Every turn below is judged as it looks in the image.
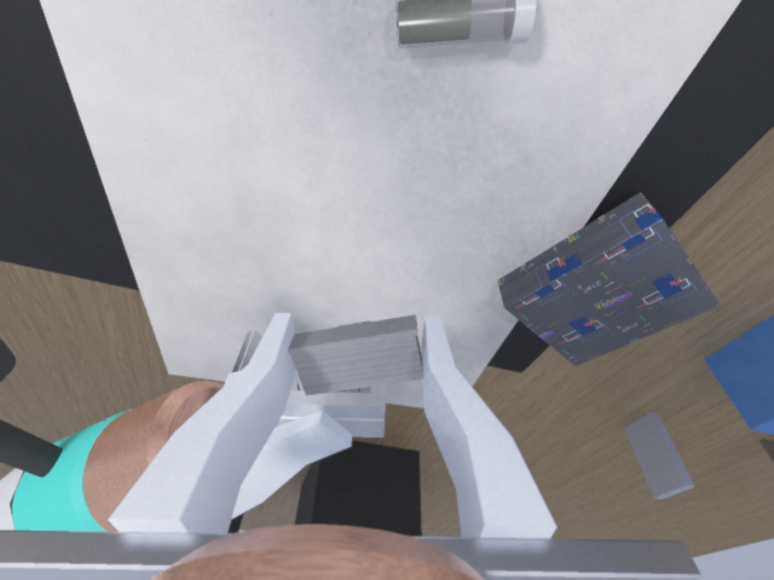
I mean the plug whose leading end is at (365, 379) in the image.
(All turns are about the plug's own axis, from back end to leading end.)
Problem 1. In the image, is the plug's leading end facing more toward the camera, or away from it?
Away
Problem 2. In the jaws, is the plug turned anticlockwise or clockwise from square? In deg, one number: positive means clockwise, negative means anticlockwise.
1
